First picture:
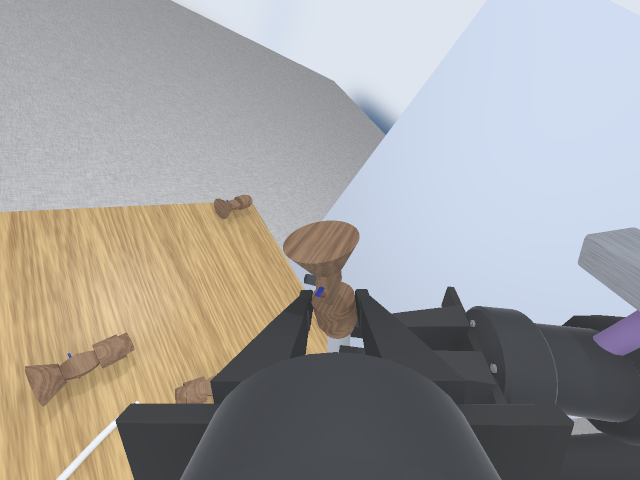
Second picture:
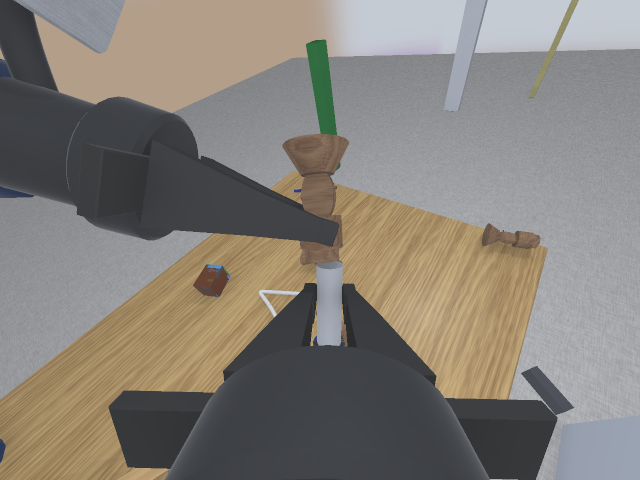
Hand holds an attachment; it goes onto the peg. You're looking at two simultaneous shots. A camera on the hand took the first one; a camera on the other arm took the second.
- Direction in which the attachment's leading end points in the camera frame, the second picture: [0.06, 0.99, 0.14]
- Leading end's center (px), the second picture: [322, 259]
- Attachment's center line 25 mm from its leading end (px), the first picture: [333, 299]

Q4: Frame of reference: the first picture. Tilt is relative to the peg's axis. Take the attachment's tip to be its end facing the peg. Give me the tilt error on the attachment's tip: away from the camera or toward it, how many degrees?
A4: Away from the camera, 3°

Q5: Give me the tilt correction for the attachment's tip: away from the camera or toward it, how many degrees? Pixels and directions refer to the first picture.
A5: Toward the camera, 3°
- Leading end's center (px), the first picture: [338, 324]

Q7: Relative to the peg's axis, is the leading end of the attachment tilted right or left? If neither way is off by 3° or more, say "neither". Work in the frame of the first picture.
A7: Right

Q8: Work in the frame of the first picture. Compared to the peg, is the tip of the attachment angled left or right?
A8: Right.
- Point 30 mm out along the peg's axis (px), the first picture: [340, 291]
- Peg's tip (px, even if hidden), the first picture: [339, 322]
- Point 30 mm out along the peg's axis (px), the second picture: [330, 218]
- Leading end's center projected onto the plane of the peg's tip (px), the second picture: [322, 264]
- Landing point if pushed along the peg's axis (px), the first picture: [338, 328]

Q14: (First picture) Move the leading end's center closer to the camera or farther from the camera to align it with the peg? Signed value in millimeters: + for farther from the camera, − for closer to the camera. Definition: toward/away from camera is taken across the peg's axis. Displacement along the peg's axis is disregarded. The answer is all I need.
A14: 5

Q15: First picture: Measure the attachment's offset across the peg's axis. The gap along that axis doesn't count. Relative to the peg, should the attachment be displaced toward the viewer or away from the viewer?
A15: Away from the viewer
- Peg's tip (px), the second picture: [329, 264]

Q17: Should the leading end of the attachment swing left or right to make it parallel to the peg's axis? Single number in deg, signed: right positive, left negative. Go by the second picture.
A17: -3

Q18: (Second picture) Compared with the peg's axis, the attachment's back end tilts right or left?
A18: Left
